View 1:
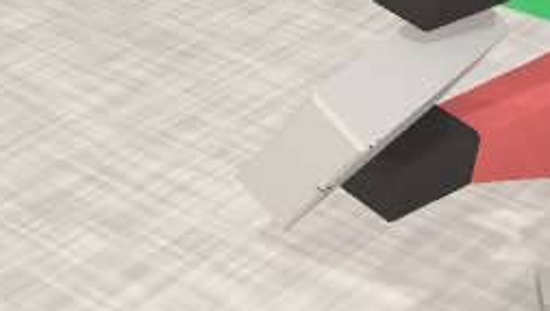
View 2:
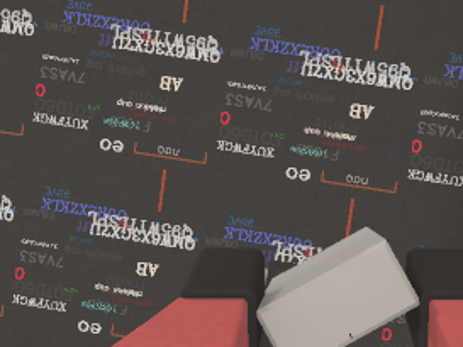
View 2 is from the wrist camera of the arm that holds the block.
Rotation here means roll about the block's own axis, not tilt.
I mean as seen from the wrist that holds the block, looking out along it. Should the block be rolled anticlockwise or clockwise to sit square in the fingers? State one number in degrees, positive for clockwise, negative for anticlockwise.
29

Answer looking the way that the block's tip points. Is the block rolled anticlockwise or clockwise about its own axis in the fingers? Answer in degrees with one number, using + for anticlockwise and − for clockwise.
29

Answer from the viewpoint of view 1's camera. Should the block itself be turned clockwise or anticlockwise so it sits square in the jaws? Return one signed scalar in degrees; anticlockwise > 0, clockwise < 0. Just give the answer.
29

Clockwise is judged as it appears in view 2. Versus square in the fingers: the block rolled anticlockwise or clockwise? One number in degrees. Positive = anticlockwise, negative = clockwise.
29
